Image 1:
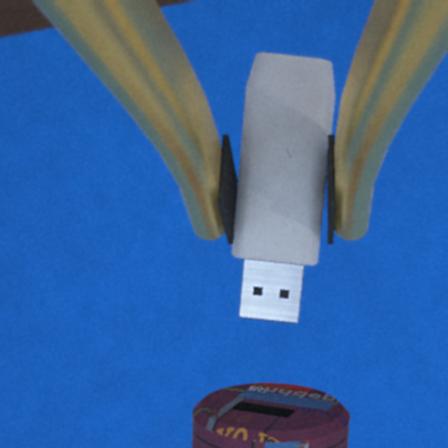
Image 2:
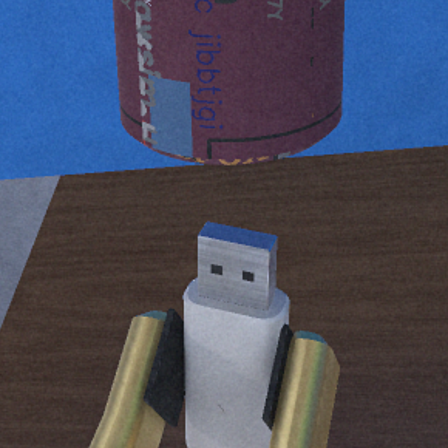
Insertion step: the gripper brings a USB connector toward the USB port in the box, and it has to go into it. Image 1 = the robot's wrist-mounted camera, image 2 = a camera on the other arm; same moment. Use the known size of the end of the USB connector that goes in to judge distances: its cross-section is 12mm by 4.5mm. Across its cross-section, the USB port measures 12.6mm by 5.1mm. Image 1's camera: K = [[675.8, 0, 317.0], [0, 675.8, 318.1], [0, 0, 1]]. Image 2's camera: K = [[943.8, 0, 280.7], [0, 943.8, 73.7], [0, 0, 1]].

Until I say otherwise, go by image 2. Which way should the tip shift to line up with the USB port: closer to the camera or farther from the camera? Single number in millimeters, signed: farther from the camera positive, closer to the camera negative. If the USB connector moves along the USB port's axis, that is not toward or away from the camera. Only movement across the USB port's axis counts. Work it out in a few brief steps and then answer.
Image 2: tip at x=237, y=235, USB port at x=234, y=130
Image 1: tip at x=269, y=319, USB port at x=263, y=409
Let g be the gap along the axis, d the offset away from image 2's camera, and s the offset to the right in image 2
s ≈ 0.1 mm
In image 2 it looks 16.6 mm out along the axis: 0.91 g - 0.42 d = 16.6
In image 1 it looks 18.4 mm out along the axis: 0.94 g + 0.31 d + 0.13 s = 18.4
Solving: g = 19.0 mm, d = 1.7 mm
Answer: -1.7

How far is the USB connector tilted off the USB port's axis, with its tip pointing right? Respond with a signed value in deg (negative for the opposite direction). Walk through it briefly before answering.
Tip at x=237, y=235
30 mm back along its center line: x=235, y=378
If it were straight, that would be at x=240, y=388
The difference has a component of 5.1 px left
At about 5.87 px/mm, that's 5.1 / 5.87 = 0.9 mm
Its tail end leans asin(0.9 / 30) = 2° that way, so its tip points right
Answer: 2

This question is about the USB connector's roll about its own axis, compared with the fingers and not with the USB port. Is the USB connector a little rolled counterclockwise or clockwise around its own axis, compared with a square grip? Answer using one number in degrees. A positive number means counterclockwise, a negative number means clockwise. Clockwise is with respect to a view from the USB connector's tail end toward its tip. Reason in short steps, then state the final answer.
Across its tip, its midline runs from x=201, y=228 to x=273, y=242
Square in the fingers, that would run from x=201, y=228 to x=273, y=242
So it's rolled about 0°
Answer: 0

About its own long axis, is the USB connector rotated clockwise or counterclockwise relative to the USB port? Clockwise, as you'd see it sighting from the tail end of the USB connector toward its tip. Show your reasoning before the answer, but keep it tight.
Across its tip, its midline runs from x=201, y=228 to x=273, y=242
Matched to the USB port, that would run from x=199, y=234 to x=275, y=236
So it's rolled about 16° counterclockwise
Answer: counterclockwise

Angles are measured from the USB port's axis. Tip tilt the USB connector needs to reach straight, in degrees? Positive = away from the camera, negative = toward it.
+5°

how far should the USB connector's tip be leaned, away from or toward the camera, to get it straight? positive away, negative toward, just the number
+5°

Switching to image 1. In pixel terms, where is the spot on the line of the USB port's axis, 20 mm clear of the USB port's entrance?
x=266, y=315

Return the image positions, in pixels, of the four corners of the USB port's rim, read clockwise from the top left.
x=230, y=409, x=240, y=401, x=295, y=410, x=288, y=418

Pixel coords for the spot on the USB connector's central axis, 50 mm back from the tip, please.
x=293, y=65

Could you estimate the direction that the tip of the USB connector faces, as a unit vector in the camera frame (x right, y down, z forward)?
[-0.11, 0.98, 0.14]

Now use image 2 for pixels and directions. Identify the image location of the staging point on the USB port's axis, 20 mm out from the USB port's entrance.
x=237, y=246

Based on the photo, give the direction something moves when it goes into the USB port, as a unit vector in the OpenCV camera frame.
[0.00, -0.93, -0.37]

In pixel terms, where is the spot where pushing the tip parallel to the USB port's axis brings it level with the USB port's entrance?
x=235, y=125

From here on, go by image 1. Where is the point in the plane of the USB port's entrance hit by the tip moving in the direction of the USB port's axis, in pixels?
x=265, y=407

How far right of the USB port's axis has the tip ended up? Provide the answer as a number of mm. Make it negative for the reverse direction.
0.5
